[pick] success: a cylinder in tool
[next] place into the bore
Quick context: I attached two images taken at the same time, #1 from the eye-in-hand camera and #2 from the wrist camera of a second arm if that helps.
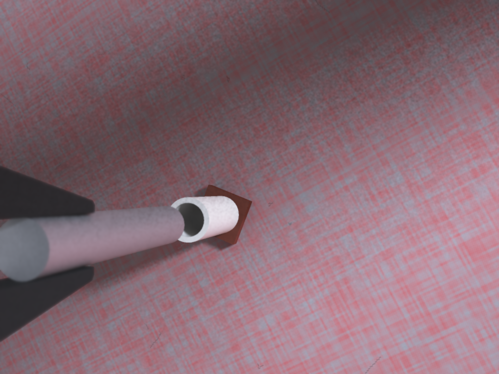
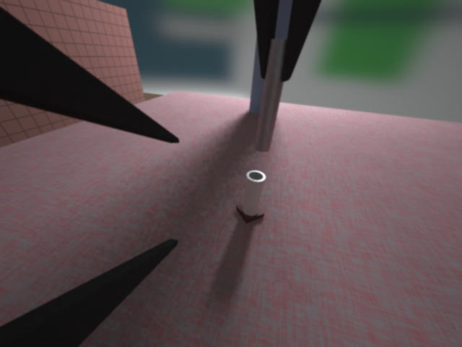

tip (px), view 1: (166, 224)
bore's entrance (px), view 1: (187, 219)
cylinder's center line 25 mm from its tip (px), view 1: (127, 231)
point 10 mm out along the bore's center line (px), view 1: (176, 221)
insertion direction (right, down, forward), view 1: [0.23, 0.01, 0.97]
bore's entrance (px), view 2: (256, 175)
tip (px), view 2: (262, 148)
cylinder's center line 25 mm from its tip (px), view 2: (268, 114)
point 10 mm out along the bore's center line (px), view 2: (257, 165)
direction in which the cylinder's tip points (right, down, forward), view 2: [-0.06, 0.82, 0.57]
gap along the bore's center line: 23.9 mm
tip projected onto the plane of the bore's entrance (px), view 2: (257, 174)
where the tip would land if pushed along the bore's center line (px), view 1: (194, 220)

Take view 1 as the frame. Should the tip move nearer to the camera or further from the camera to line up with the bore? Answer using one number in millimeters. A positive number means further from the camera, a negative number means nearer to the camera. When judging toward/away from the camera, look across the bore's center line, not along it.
2.2

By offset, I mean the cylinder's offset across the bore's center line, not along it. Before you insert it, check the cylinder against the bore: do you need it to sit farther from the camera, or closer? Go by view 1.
Farther

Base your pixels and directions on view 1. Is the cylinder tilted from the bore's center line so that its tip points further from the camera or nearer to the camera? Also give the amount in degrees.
0.0°

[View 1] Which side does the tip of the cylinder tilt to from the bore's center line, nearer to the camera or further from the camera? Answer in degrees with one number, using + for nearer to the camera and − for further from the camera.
0.0
